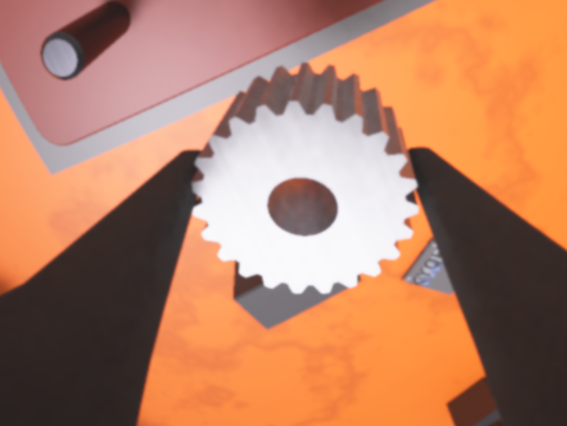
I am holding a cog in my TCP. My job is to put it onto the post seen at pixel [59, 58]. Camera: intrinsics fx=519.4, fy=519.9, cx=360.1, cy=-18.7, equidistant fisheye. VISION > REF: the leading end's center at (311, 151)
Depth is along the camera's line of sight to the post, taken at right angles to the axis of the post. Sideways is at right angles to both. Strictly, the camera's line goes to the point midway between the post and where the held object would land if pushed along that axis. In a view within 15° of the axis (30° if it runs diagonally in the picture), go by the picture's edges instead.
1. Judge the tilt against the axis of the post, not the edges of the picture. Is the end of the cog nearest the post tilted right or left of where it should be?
right
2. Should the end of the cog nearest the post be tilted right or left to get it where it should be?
left
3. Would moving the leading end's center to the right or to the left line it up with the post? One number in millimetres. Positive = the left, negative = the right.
43.6
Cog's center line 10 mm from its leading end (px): (306, 181)
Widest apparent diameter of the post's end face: 38 px
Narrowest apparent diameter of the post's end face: 32 px
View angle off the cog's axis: 26 deg
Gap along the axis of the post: 8.7 mm
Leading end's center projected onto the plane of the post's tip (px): (307, 129)
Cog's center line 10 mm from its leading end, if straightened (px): (317, 182)
